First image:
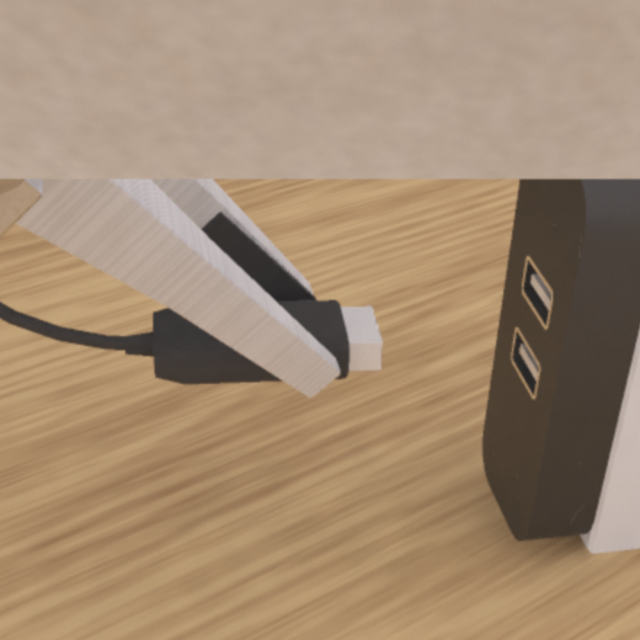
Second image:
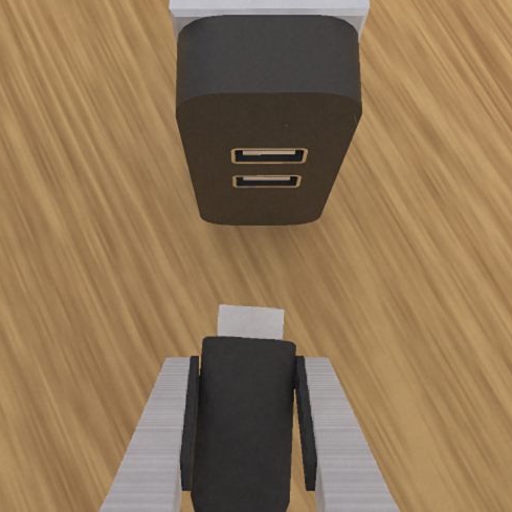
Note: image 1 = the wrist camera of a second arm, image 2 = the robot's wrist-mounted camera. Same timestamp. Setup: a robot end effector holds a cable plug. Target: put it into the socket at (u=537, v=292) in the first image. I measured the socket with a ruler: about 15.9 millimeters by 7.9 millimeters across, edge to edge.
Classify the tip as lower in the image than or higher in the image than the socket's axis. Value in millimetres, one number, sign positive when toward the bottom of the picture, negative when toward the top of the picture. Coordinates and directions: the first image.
7.6
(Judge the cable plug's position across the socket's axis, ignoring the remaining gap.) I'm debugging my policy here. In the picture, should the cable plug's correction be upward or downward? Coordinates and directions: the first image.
Upward
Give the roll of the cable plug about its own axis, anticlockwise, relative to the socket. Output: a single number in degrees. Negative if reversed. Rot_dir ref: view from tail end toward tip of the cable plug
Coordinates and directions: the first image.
0
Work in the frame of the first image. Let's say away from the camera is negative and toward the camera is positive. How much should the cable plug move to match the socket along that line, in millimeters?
+9.5 mm
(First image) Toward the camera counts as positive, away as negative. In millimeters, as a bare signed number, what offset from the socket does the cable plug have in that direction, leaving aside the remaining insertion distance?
-9.5
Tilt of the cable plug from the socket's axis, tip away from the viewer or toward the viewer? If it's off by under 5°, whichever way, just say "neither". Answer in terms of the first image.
neither
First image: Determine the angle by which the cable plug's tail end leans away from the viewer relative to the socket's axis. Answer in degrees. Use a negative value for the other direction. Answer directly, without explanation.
3
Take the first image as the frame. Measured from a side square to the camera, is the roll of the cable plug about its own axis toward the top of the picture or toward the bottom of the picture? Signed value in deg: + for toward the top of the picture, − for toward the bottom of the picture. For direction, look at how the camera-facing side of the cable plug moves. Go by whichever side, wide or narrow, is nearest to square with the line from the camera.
-32
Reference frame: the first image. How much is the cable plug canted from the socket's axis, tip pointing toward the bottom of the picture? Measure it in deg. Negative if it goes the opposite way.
2
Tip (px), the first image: (376, 337)
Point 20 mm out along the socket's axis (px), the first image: (447, 297)
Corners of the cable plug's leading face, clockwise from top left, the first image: (372, 305), (382, 342), (380, 370), (370, 333)
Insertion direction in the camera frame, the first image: [0.97, -0.09, 0.21]
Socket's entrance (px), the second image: (269, 156)
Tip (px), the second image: (251, 308)
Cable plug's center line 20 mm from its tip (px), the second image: (246, 396)
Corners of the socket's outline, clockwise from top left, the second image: (234, 149), (304, 149), (301, 161), (235, 162)
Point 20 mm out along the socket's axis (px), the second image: (270, 239)
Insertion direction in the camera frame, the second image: [0.00, -0.97, 0.26]
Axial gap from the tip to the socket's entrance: 33.8 mm
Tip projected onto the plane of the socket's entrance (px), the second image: (250, 172)
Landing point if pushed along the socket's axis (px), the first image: (523, 327)
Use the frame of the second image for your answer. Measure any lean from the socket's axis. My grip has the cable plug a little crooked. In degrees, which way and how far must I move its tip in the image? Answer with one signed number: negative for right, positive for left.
4°
